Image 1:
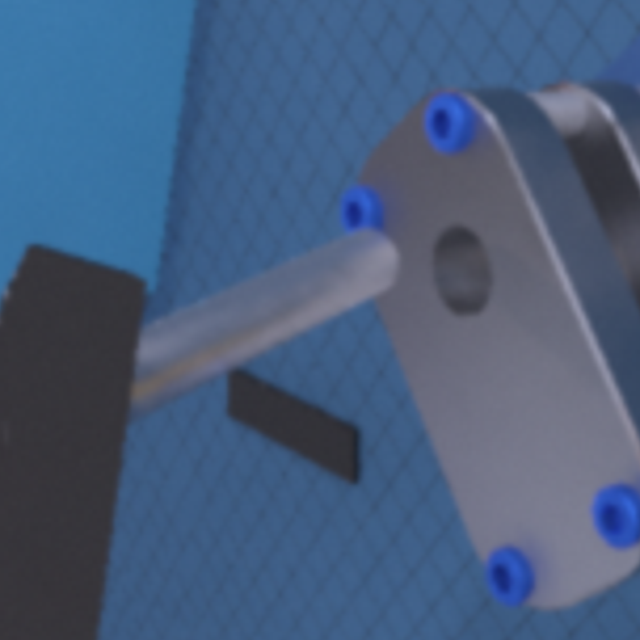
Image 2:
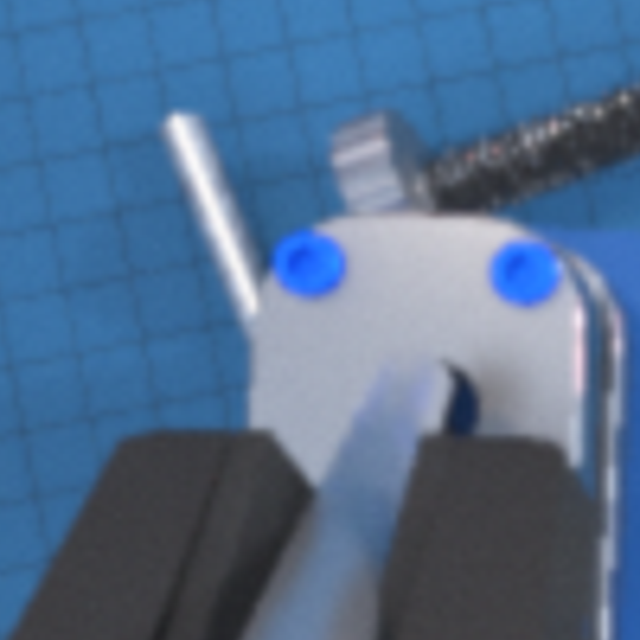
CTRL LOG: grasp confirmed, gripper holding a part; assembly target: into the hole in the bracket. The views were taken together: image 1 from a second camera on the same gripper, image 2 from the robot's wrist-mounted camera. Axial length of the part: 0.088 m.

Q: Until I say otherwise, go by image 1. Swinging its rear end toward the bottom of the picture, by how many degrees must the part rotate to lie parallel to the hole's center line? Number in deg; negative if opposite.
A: -11

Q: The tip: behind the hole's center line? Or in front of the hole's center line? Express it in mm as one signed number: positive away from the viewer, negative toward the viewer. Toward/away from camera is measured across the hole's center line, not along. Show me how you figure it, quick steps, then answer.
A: Image 1: tip at (371, 259), hole at (461, 271)
Image 2: tip at (411, 384), hole at (427, 410)
Let g be the gap along the axis, d the offset away from image 1's camera, and s the offset downward in image 1
s ≈ -2.8 mm
In image 1 it looks 8.5 mm out along the axis: 0.79 g + 0.61 d + 0.01 s = 8.5
In image 2 it looks 1.5 mm out along the axis: 0.31 g + 0.9 d + 0.32 s = 1.5
Solving: g = 11.9 mm, d = -1.4 mm
=> -1.4

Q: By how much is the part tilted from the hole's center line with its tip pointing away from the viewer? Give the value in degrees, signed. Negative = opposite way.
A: 18
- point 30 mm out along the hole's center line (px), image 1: (203, 317)
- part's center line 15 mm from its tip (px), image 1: (276, 306)
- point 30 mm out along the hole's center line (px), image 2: (296, 402)
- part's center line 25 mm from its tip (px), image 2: (375, 475)
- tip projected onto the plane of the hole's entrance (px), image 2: (454, 389)
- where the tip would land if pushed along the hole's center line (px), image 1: (465, 244)
